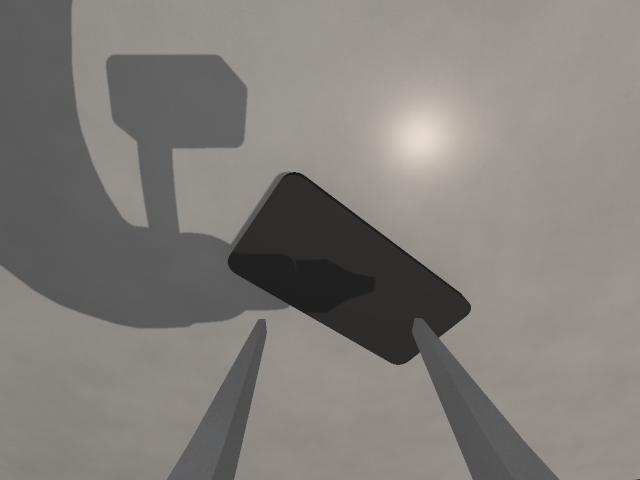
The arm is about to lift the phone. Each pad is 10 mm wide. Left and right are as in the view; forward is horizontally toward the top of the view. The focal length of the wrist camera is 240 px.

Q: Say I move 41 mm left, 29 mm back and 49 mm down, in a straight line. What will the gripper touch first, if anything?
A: The phone
